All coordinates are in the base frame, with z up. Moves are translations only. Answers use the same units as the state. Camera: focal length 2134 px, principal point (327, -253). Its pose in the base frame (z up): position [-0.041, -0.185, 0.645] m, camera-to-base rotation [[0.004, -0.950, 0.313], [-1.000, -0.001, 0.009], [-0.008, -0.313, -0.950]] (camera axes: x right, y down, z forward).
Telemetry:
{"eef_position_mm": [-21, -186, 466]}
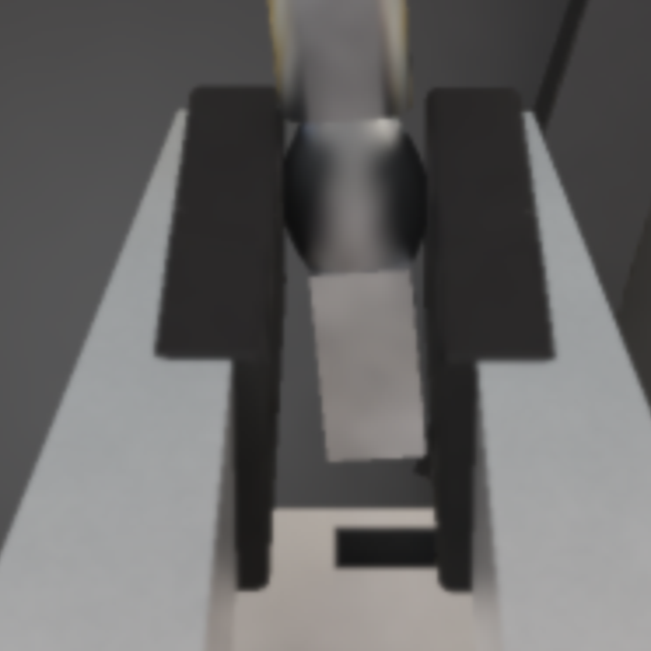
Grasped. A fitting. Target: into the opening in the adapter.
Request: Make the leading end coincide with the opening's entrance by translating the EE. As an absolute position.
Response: [-30, -187, 457]
